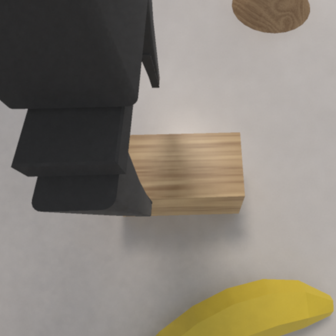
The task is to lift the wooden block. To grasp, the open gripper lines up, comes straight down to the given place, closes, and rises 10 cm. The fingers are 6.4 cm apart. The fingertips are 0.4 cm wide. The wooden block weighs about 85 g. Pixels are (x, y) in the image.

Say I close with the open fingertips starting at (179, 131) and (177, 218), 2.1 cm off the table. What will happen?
It's held firmly, and lifts cleanly.
